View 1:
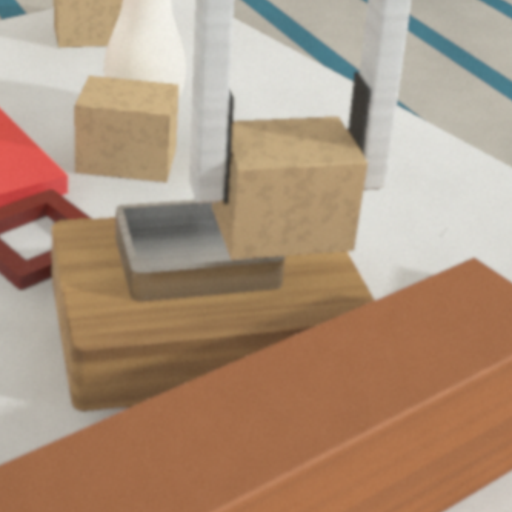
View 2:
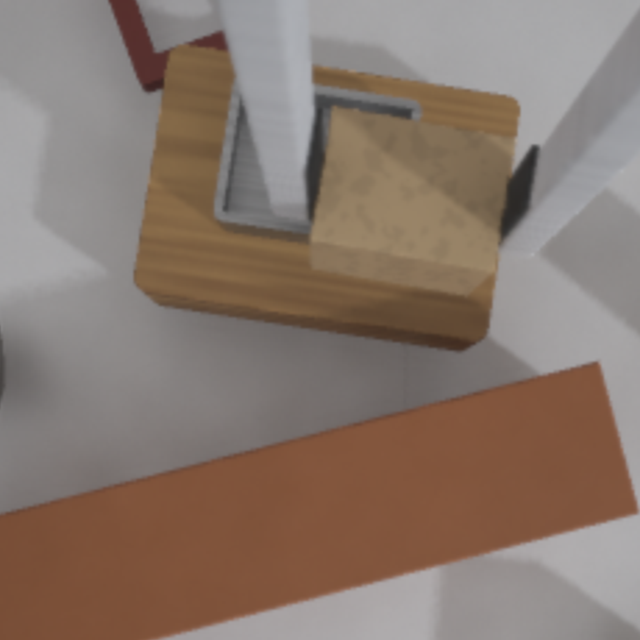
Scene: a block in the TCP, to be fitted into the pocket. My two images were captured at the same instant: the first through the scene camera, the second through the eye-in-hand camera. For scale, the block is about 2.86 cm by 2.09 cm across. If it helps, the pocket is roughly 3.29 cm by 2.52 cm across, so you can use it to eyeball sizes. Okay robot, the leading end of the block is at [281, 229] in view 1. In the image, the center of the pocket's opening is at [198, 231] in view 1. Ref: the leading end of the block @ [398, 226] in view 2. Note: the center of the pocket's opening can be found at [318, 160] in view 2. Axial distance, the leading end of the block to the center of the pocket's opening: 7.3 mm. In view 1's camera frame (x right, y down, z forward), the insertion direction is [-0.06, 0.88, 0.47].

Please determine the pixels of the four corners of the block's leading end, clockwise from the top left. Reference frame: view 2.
[330, 156], [485, 183], [466, 296], [311, 269]
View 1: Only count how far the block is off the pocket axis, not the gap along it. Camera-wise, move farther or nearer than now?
Farther
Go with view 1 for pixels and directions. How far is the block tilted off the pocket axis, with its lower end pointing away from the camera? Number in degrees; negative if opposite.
0.9
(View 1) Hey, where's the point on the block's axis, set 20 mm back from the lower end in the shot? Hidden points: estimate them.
[289, 154]
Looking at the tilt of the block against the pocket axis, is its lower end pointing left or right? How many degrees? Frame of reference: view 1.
Left, 0.4 degrees
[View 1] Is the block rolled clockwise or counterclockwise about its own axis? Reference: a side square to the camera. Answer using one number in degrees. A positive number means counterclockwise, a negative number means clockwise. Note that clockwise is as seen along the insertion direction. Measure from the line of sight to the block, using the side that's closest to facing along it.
18.3
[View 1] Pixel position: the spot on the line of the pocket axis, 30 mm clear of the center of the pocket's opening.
[205, 121]
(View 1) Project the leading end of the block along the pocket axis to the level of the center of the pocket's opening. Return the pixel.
[278, 255]
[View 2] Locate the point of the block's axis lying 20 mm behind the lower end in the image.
[410, 195]
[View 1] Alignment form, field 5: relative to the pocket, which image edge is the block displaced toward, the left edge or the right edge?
Right edge
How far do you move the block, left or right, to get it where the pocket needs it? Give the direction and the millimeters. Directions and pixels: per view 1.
19 mm left
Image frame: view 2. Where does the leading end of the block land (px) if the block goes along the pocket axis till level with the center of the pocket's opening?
[394, 236]
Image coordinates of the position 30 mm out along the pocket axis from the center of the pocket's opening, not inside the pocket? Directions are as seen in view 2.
[318, 93]
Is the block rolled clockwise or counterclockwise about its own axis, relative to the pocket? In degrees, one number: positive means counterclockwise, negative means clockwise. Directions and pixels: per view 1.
-1.1
